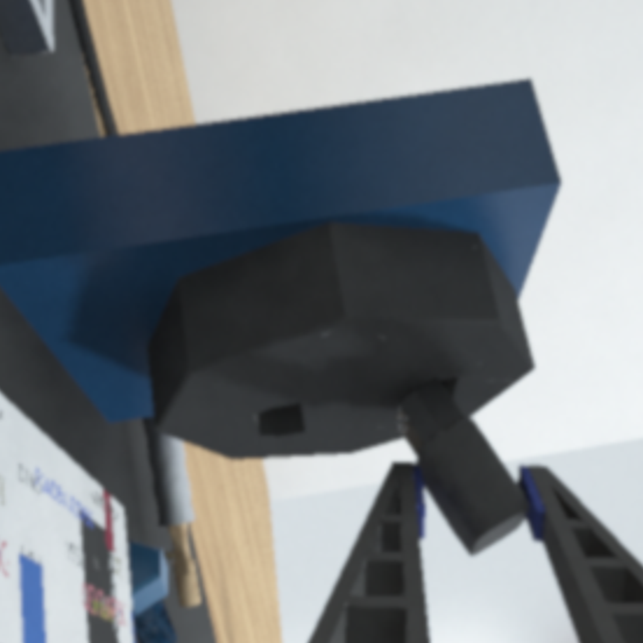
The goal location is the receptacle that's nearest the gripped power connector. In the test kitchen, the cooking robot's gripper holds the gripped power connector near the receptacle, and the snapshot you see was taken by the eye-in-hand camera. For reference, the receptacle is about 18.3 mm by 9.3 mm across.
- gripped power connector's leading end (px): (415, 403)
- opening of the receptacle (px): (431, 397)
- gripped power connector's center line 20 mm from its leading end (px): (470, 488)
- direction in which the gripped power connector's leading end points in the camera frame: [-0.51, -0.79, 0.34]
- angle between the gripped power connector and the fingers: 57 degrees
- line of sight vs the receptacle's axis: 71 degrees
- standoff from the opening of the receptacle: 1.9 mm
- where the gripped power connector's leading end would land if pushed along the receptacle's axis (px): (413, 395)
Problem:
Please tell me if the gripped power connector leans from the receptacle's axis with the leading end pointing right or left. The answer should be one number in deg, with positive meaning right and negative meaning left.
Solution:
-21
